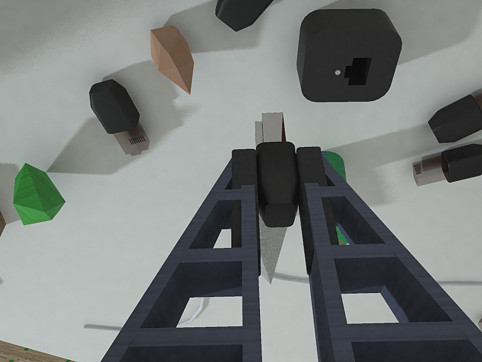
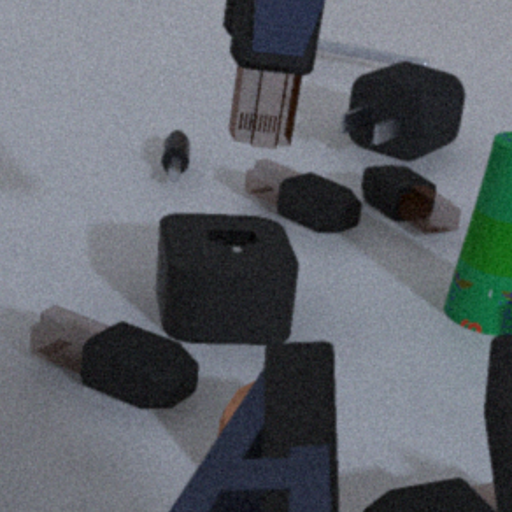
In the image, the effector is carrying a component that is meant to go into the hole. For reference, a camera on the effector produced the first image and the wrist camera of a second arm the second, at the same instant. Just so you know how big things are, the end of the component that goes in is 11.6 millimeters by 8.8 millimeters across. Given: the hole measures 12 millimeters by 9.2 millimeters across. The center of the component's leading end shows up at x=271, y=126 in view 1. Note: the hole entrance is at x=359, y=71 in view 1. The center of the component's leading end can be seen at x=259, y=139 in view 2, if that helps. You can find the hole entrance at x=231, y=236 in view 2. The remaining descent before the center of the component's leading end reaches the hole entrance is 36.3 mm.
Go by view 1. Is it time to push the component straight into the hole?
Not yet. Tilt the component's rear end 3° closer to the camera, pivoting on its tip. Turn it 2° clockwise, as seen from its rear end. Move the component 33.9 mm right and 14.3 mm farther from the camera. Then slide it straight in.
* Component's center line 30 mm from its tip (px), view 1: x=278, y=197
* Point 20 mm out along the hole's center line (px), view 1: x=371, y=101
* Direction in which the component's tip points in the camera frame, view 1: [0.00, -0.75, 0.66]
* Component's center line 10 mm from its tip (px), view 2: x=266, y=89
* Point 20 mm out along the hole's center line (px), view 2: x=239, y=155
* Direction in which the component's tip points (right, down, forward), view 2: [-0.17, 0.84, 0.52]
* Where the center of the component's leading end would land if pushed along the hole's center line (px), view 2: x=242, y=303
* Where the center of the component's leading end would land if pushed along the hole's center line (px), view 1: x=265, y=67
